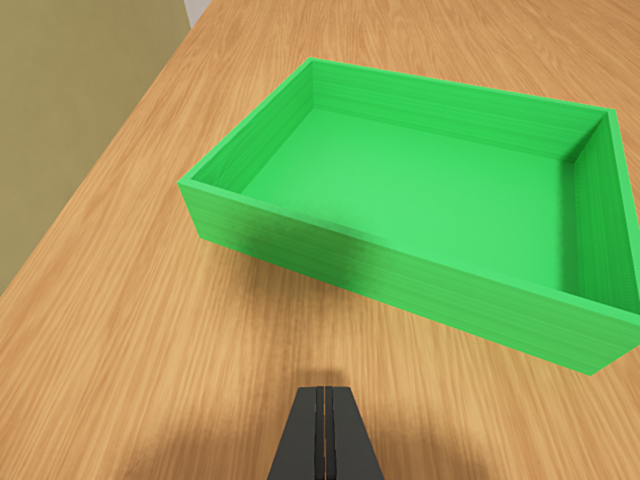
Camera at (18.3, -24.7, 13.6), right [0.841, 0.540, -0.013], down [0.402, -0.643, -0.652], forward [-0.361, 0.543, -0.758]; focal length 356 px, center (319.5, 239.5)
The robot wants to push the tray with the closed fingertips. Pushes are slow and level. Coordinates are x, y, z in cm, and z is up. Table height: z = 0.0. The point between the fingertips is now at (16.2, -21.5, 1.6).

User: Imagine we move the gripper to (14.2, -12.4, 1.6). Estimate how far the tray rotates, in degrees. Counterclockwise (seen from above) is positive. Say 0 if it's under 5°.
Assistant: 0
